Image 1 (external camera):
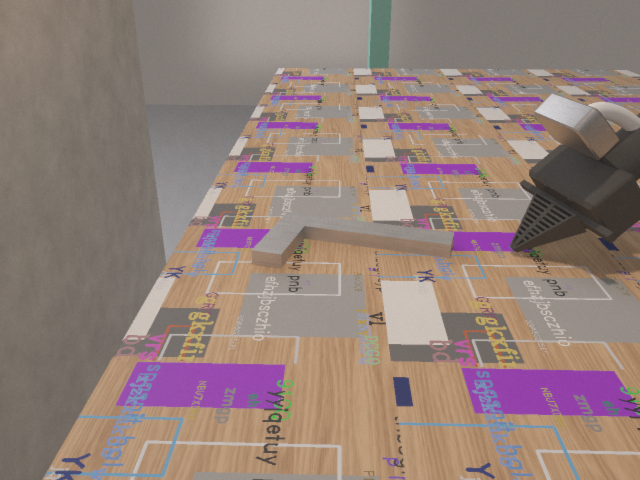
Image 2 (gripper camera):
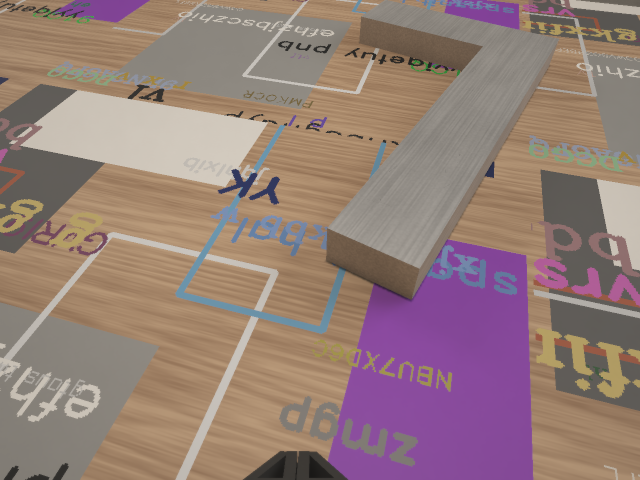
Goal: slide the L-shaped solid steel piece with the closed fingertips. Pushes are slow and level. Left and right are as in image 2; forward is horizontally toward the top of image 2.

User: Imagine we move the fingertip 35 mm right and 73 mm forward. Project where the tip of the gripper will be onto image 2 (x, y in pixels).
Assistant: (419, 212)

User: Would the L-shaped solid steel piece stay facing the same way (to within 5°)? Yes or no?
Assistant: Yes

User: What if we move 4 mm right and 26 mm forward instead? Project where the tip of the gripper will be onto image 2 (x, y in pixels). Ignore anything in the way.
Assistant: (319, 346)

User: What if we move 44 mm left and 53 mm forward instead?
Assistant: (145, 258)

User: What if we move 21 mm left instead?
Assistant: (191, 461)
